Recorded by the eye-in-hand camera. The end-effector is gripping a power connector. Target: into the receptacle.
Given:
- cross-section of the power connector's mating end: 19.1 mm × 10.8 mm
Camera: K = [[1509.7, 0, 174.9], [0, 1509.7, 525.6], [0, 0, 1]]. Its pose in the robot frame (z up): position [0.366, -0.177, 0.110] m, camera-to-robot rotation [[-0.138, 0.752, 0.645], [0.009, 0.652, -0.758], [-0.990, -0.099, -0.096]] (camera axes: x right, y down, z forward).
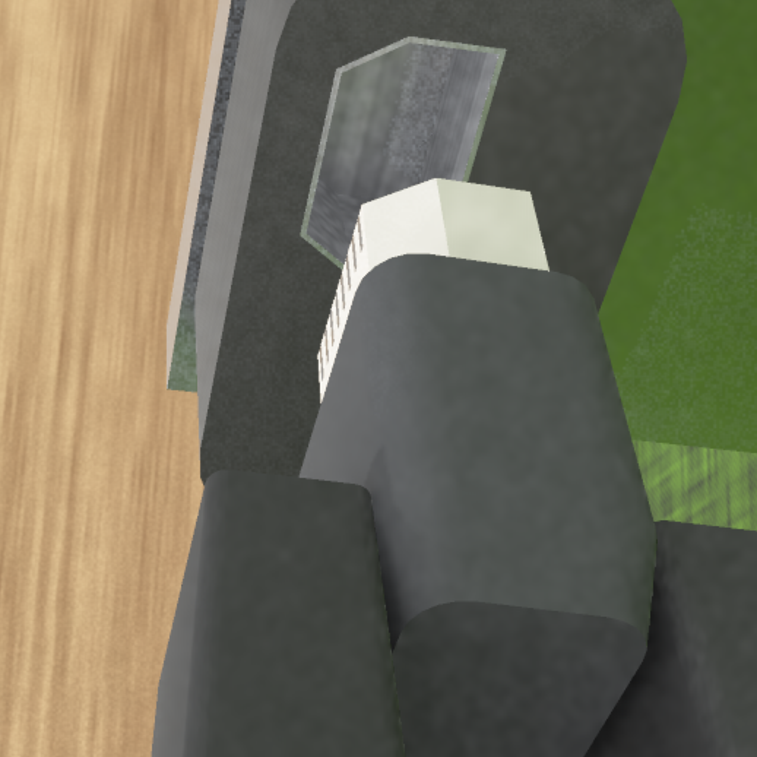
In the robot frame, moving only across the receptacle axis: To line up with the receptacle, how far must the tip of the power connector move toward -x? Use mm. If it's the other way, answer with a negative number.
2
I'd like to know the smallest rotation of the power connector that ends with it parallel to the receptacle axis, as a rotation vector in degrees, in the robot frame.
[-1, 0, 6]
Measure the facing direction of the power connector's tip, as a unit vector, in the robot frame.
[-0.11, -0.99, -0.02]
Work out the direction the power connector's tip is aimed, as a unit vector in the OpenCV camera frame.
[0.02, -0.73, 0.69]
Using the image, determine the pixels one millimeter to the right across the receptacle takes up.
13.1
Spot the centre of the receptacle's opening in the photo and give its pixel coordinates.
[394, 164]
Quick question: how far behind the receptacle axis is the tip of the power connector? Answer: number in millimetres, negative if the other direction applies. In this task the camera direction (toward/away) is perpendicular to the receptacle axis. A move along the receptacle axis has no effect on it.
2
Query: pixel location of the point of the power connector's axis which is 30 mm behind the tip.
[458, 615]
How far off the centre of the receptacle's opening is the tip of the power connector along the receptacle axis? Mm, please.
15 mm
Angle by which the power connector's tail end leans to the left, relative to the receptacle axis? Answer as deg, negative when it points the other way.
3
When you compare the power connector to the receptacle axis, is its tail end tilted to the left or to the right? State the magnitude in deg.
Left, 3°
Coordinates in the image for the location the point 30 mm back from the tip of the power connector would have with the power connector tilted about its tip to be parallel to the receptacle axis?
[481, 577]
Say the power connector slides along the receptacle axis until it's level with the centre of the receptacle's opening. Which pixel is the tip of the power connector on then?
[387, 186]
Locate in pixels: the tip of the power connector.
[412, 291]
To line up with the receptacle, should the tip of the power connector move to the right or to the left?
Right
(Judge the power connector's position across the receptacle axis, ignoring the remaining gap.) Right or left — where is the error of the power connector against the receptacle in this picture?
Left
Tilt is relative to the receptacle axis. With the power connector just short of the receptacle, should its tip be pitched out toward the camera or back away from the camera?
Back away from the camera
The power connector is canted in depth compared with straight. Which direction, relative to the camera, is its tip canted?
Toward the camera
